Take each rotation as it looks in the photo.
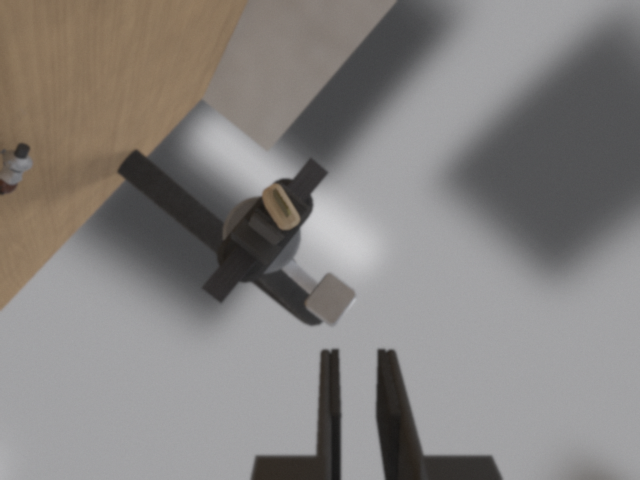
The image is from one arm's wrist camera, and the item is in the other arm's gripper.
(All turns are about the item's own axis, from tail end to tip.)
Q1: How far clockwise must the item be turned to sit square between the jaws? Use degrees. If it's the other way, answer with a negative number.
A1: -18.6

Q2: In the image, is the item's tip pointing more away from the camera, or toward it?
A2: Toward
